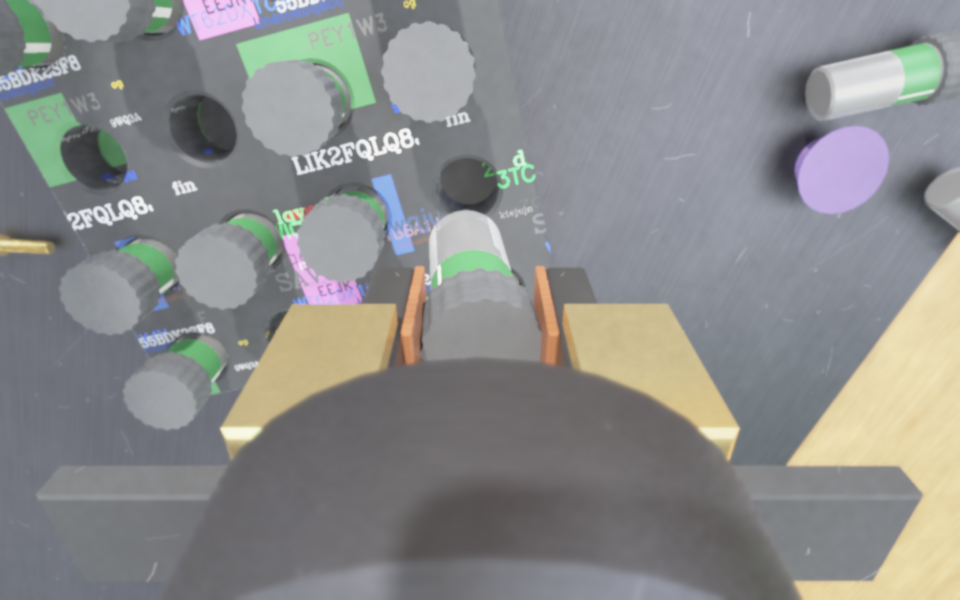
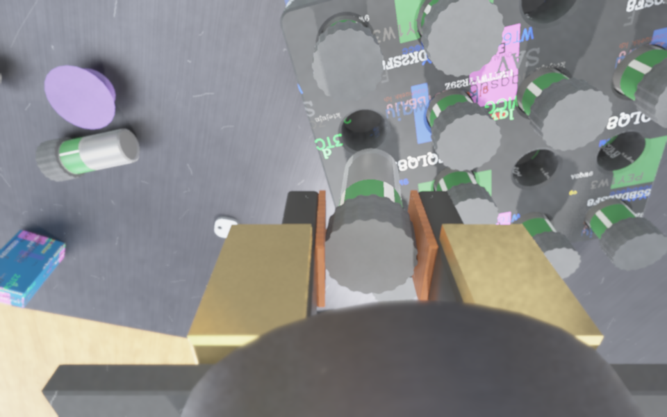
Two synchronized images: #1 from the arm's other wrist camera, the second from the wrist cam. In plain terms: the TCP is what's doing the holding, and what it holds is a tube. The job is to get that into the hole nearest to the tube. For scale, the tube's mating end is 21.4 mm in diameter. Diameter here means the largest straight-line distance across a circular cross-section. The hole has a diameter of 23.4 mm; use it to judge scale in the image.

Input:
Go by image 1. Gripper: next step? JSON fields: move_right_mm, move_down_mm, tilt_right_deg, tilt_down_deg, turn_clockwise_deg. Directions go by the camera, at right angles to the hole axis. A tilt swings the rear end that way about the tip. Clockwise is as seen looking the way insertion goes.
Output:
{"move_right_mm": -0.2, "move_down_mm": -4.5, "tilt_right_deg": -5, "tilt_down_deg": -6, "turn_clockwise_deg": 0}
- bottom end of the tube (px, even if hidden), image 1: [465, 243]
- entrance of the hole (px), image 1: [467, 190]
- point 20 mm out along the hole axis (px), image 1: [465, 205]
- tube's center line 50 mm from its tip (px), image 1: [480, 339]
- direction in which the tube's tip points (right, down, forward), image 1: [-0.09, -0.51, 0.85]
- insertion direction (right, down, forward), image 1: [0.00, -0.43, 0.90]
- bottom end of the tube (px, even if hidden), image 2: [371, 172]
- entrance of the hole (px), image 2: [364, 132]
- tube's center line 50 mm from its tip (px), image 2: [369, 248]
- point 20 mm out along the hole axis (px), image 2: [367, 152]
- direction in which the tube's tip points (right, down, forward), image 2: [0.09, -0.52, 0.85]
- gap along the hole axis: 44.5 mm
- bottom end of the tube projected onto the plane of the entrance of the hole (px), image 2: [364, 124]
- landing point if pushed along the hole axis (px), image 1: [467, 202]
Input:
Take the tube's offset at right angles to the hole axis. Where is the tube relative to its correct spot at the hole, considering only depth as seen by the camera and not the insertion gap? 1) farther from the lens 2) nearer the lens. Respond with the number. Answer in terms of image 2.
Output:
2
